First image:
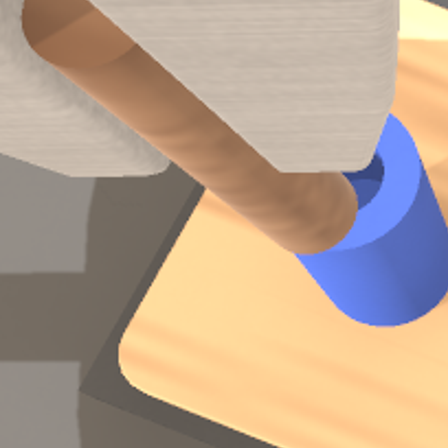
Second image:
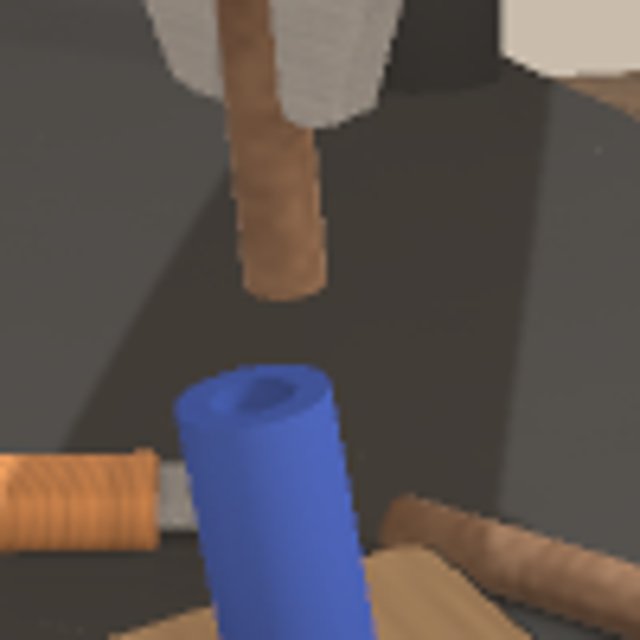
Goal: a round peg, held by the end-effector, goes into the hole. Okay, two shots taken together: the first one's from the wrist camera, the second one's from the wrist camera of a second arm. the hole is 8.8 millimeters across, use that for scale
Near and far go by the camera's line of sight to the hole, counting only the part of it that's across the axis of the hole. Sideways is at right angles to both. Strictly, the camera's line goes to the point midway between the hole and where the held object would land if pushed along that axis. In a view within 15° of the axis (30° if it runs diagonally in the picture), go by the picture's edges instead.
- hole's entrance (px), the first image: (337, 172)
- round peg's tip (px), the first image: (311, 210)
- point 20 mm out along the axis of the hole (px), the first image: (294, 97)
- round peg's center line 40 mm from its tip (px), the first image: (96, 14)
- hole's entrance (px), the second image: (252, 395)
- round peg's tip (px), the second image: (285, 281)
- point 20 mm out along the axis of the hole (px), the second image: (216, 205)
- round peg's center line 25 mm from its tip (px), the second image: (262, 45)
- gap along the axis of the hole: 9.7 mm
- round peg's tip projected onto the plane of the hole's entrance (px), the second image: (301, 370)
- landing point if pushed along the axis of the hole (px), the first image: (331, 239)

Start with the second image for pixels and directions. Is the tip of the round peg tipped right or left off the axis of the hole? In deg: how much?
left, 4.1°

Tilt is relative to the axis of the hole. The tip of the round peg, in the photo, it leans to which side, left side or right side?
left

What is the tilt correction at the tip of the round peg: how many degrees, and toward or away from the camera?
6.5° toward the camera

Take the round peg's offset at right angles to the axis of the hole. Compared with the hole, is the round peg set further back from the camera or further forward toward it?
Further back

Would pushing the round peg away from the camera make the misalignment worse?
Yes

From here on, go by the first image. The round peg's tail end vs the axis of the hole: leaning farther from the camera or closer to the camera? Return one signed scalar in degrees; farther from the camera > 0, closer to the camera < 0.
4.9

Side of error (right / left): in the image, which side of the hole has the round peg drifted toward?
Left

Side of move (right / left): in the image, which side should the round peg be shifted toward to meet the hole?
Right
